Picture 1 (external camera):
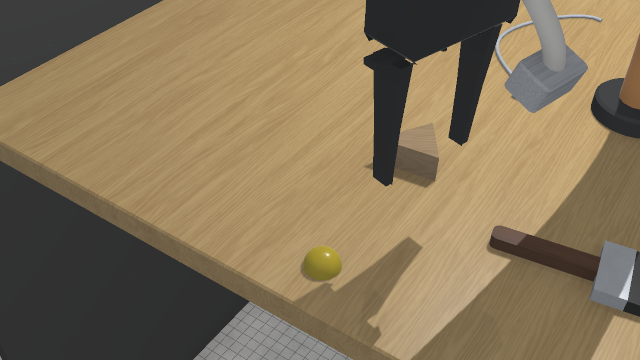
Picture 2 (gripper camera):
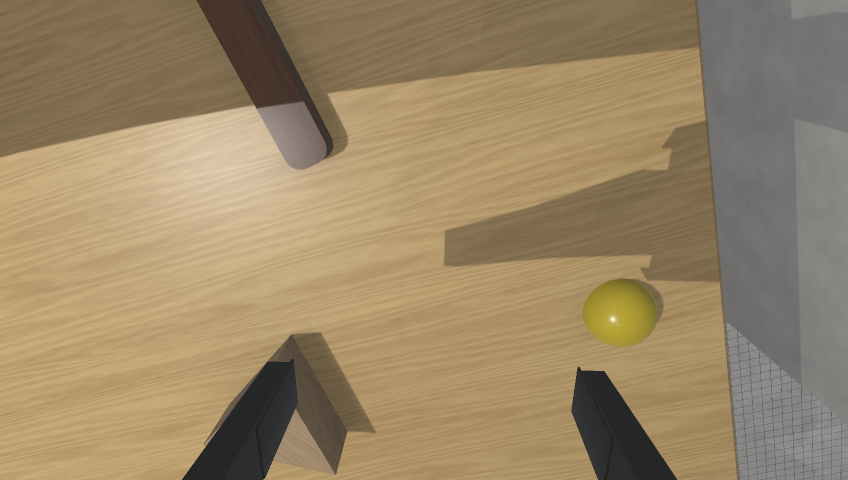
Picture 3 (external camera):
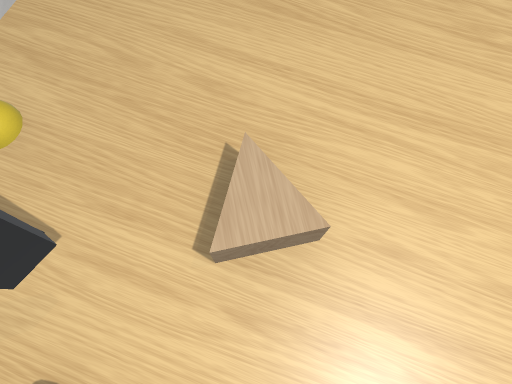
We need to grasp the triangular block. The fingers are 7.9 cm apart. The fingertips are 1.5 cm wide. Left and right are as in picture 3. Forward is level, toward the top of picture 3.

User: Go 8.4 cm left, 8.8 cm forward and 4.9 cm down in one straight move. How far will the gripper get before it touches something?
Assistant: All the way
